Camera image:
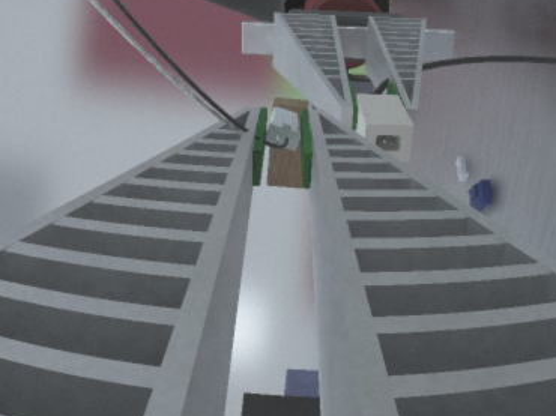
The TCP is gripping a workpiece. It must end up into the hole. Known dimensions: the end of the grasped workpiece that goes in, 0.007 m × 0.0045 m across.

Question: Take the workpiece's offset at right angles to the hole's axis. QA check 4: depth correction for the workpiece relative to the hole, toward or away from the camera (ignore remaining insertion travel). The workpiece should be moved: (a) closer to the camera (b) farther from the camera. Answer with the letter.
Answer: b
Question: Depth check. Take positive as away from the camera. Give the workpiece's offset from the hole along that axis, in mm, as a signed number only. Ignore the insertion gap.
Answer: -15.3
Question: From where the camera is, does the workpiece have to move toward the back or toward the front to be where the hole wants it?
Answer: back
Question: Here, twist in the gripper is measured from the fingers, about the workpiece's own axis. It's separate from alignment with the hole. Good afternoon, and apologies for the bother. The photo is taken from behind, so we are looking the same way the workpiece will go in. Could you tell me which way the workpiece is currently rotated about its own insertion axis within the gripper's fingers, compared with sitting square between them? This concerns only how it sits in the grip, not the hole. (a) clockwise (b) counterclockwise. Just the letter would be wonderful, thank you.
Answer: a
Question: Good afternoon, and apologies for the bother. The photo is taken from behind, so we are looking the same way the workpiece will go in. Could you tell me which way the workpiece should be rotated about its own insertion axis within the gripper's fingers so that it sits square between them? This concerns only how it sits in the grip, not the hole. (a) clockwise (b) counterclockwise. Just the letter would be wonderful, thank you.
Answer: b
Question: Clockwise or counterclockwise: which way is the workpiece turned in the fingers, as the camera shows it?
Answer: clockwise
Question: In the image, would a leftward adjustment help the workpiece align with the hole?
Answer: No
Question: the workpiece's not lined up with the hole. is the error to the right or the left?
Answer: to the left
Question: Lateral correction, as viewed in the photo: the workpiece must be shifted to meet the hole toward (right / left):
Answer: Right
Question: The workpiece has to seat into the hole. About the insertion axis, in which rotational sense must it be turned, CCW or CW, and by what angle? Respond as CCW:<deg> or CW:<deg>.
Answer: CCW:17
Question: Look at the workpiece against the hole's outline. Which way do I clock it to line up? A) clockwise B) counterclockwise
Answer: B
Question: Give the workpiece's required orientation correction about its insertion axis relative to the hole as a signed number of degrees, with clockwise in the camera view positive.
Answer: -17°
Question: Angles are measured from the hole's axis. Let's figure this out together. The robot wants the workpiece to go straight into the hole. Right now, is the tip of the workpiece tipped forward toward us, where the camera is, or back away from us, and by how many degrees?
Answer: Back away from us, 3 degrees.
